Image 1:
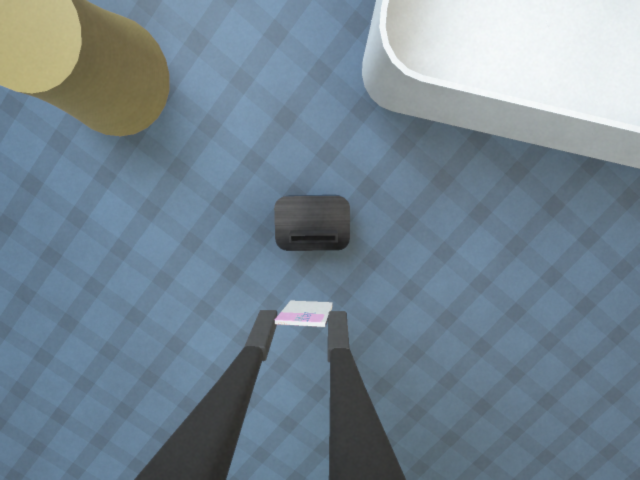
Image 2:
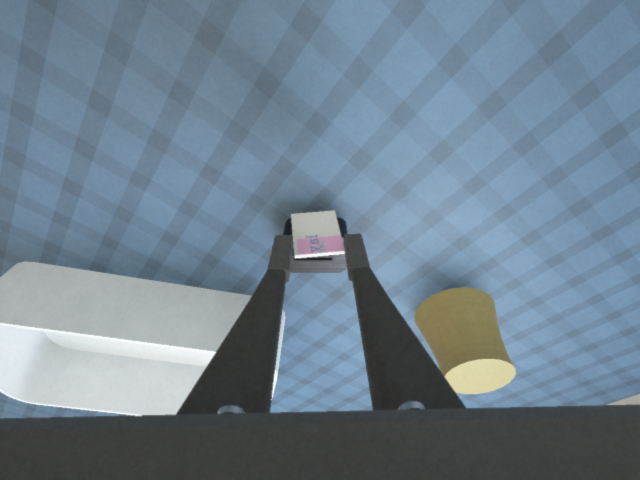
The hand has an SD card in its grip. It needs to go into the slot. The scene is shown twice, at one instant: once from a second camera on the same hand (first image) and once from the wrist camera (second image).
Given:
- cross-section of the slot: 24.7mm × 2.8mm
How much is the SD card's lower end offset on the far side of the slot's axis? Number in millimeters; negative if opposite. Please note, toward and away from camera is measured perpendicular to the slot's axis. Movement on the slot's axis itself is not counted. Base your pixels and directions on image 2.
-36.5
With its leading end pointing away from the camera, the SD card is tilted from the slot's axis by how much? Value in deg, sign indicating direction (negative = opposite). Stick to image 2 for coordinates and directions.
-4
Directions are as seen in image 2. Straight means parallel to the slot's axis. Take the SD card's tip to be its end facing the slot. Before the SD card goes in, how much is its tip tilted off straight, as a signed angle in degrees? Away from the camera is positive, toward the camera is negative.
-4°
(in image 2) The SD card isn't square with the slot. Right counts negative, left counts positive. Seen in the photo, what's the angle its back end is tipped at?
-9°
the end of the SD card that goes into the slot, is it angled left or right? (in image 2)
left
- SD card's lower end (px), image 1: (311, 303)
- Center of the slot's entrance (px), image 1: (313, 238)
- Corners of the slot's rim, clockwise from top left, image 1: (291, 235), (335, 235), (335, 240), (291, 240)
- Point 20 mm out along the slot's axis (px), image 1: (312, 245)
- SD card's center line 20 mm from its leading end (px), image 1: (304, 314)
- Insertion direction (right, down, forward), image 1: [0.00, -0.18, 0.98]
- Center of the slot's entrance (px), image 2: (312, 259)
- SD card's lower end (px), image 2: (312, 213)
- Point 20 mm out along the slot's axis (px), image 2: (311, 281)
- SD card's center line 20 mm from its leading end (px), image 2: (317, 237)
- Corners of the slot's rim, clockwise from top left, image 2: (293, 257), (332, 257), (332, 260), (293, 260)
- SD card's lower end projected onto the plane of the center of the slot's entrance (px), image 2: (313, 209)
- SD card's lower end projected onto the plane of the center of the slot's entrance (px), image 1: (311, 300)
